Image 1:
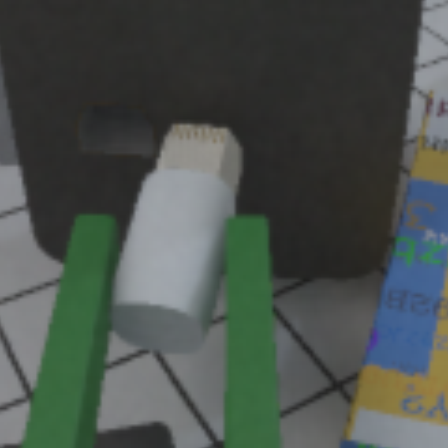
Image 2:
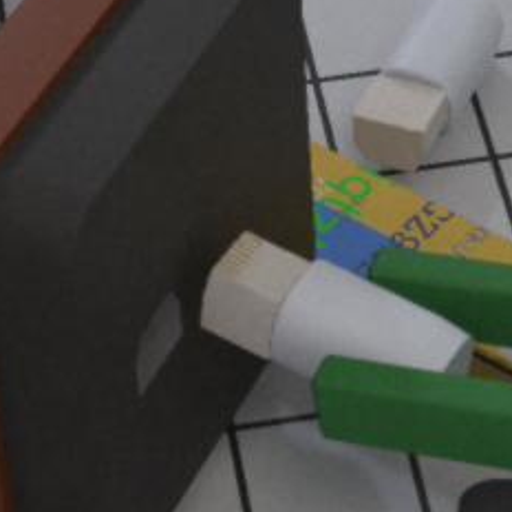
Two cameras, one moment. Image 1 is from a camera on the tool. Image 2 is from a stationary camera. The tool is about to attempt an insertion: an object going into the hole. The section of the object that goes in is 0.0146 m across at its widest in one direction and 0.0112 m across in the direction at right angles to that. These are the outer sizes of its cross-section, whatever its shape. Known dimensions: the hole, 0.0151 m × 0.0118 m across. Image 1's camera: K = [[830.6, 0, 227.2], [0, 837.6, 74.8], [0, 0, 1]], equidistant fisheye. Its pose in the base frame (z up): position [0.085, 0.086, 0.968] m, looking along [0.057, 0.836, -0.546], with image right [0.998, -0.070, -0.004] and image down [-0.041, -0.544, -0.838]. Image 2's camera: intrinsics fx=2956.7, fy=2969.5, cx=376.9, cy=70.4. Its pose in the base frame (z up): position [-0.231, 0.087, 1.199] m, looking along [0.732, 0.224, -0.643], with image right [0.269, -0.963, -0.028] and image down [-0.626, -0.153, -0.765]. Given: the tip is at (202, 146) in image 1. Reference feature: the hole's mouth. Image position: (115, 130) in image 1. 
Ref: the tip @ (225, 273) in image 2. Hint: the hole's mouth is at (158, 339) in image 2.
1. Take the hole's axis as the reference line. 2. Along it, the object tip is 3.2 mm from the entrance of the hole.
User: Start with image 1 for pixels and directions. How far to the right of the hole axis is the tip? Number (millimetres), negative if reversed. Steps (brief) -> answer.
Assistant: Tip at (202, 146), hole at (115, 130)
Gap along the axis ≈ 3.2 mm
Pushed straight in, it lands at (204, 136)
Its miss has a component of 88.2 px to the right
Scale that way ≈ 5.13 px/mm
Offset = 88.2 / 5.13 = 17.2 mm
Answer: +17.2
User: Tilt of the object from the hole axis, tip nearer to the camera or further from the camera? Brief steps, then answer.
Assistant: Tip at (202, 146)
30 mm back along its center line: (170, 274)
If it were straight, that would be at (186, 259)
The difference has a component of 20.3 px further from the camera
At about 4.15 px/mm, that's 20.3 / 4.15 = 4.9 mm
Its rear end leans asin(4.9 / 30) = 9° that way, so its tip points nearer to the camera
Answer: nearer
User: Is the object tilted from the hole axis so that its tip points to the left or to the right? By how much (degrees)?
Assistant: right, 3 deg
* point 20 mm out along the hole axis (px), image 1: (95, 198)
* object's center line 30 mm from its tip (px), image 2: (388, 354)
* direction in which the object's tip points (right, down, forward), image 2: [-0.87, -0.40, 0.29]
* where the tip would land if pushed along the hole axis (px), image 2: (207, 268)
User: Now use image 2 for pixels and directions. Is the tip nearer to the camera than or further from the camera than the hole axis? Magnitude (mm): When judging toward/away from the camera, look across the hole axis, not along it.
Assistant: further, 12.0 mm
